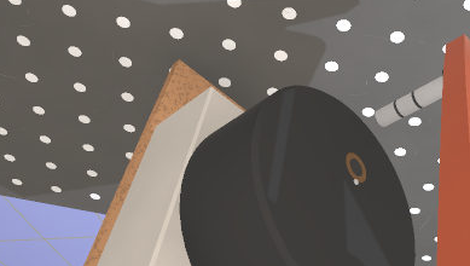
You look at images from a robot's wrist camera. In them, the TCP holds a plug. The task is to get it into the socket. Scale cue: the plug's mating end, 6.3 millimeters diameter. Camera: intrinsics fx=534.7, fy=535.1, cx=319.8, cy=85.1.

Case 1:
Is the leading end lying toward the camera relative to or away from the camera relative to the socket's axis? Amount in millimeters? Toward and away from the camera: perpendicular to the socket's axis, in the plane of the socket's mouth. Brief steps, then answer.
Leading end at x=378, y=119, socket at x=356, y=167
Gap along the axis ≈ 9.7 mm
Pushed straight in, it lands at x=357, y=131
Its miss has a component of 17.7 px away from the camera
Scale that way ≈ 1.41 px/mm
Offset = 17.7 / 1.41 = 12.6 mm
Answer: Away, 12.6 mm
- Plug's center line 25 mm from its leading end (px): x=438, y=88
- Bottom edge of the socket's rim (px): x=360, y=176
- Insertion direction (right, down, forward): [-0.74, 0.46, 0.50]
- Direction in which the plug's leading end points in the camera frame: [-0.73, 0.44, 0.51]
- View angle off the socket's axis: 59°
